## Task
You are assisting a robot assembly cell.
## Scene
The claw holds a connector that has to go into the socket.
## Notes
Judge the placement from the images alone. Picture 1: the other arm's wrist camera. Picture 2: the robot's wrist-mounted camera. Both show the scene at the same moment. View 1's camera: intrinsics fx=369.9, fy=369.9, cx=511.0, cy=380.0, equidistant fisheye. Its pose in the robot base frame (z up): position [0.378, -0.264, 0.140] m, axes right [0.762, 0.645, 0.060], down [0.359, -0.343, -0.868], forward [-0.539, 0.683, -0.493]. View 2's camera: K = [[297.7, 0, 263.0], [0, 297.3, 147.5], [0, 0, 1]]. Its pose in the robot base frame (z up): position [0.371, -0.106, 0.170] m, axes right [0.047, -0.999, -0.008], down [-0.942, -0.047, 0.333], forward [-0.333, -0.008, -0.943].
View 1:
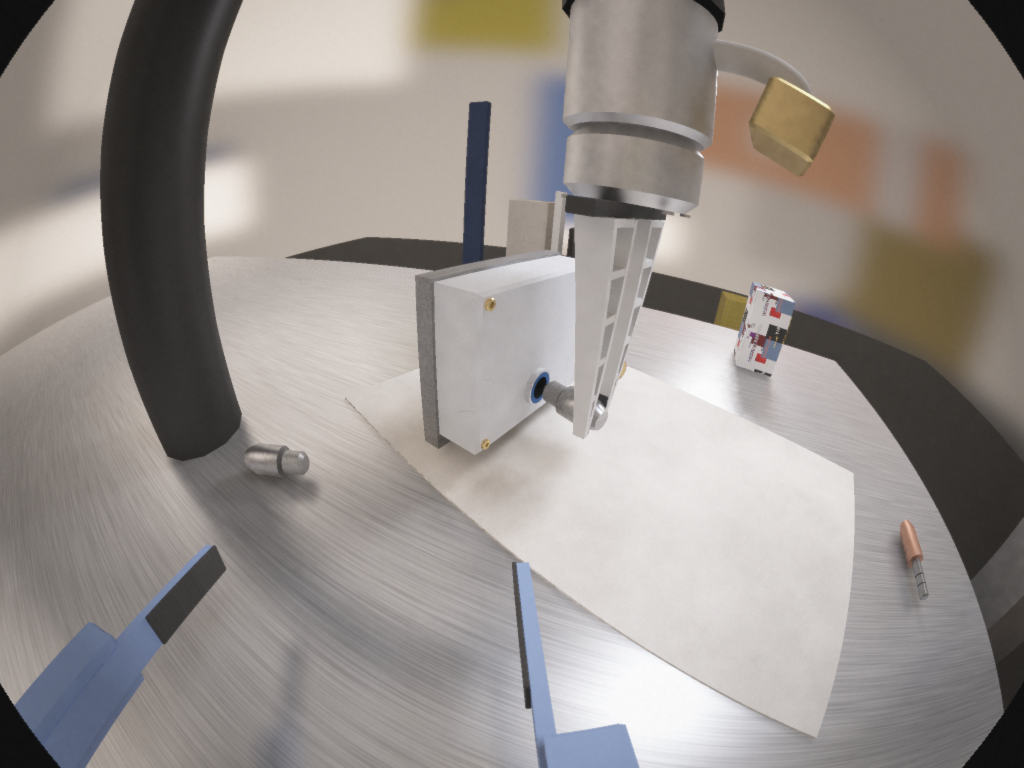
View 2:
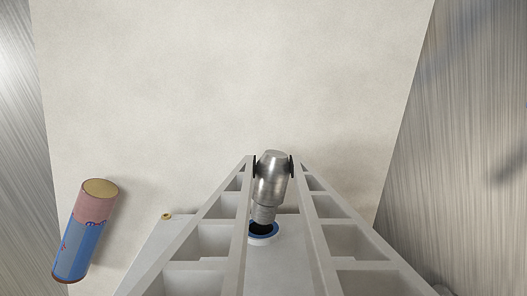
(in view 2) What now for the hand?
Tilt the connector's tail end 11 degrees left, pivoting on its leading end. Move the connector 0.7 mm left and 1.4 mm away from the camera. Then push it straight in.
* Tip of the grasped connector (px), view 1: (548, 389)
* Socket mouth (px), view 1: (540, 387)
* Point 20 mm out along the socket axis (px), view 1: (570, 400)
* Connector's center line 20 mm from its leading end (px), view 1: (574, 405)
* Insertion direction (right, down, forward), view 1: [-0.80, -0.34, 0.50]
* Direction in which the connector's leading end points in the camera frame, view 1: [-0.67, -0.41, 0.63]
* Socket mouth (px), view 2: (260, 227)
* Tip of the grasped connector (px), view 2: (262, 220)
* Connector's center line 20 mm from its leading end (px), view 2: (269, 187)
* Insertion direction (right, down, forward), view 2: [0.01, 0.94, 0.33]
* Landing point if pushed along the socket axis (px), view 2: (262, 229)
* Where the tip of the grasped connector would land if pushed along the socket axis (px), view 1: (539, 386)
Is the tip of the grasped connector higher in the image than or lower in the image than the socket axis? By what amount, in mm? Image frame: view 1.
0.8 mm higher
